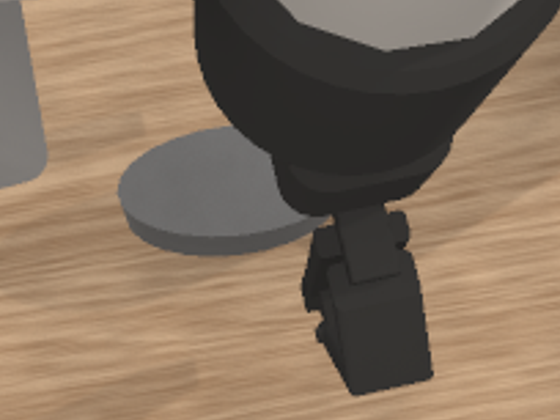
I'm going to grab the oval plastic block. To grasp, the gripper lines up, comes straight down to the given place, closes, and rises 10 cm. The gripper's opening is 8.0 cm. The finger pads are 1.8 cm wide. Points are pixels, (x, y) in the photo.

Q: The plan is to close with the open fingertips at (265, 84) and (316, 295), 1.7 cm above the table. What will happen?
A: It's held firmly, and lifts cleanly.
